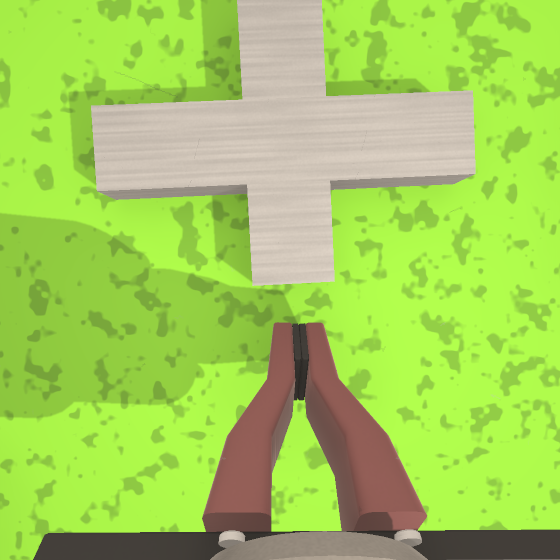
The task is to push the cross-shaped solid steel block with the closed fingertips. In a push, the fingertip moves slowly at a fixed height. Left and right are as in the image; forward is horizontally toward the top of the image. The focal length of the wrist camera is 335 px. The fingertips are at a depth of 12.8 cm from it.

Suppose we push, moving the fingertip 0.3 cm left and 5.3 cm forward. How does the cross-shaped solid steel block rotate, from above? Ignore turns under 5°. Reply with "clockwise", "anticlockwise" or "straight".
straight

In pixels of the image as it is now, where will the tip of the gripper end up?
(288, 204)

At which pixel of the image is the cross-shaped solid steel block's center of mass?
(285, 147)

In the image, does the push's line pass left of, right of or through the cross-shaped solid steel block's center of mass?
Through it
